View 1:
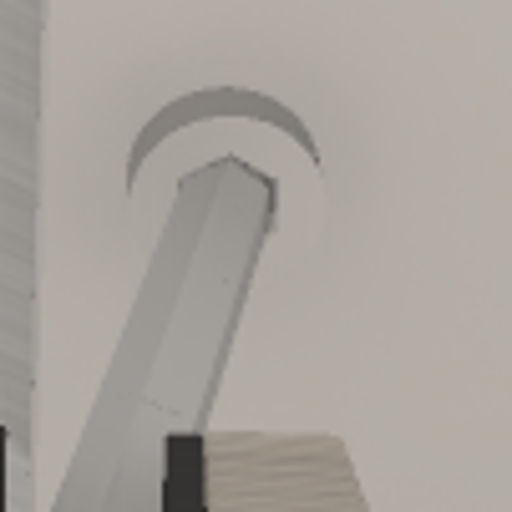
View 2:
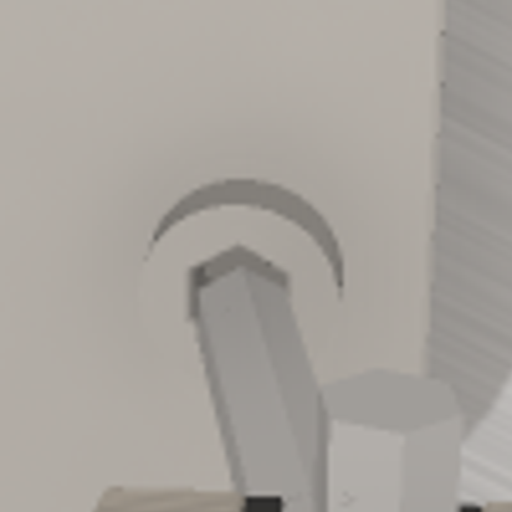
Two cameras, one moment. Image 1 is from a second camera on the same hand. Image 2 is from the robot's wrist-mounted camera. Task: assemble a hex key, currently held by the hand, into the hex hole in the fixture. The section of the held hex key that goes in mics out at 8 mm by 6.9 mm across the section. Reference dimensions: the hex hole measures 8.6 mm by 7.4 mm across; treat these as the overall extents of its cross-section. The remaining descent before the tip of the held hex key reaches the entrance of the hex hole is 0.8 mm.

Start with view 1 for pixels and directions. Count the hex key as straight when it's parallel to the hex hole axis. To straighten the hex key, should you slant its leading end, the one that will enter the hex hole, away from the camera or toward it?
toward
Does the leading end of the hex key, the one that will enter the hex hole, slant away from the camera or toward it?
away
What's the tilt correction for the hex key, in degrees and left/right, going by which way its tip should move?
12° left
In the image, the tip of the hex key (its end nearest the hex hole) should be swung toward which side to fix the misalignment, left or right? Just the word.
left
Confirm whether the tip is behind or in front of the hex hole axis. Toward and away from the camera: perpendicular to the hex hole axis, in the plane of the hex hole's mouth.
In front
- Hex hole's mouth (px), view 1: [227, 207]
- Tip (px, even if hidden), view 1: [226, 203]
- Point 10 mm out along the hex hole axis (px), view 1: [235, 263]
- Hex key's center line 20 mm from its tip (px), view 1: [185, 317]
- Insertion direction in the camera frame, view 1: [-0.04, -0.44, 0.90]
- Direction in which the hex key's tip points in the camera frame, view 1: [0.16, -0.43, 0.89]
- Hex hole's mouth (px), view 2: [238, 298]
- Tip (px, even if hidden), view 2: [240, 310]
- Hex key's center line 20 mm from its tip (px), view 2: [271, 419]
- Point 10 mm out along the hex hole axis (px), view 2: [226, 349]
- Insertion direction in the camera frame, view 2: [0.01, -0.39, 0.92]
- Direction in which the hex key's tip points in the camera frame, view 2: [-0.20, -0.39, 0.90]
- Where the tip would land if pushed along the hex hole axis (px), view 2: [240, 306]
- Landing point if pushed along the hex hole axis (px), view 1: [225, 199]
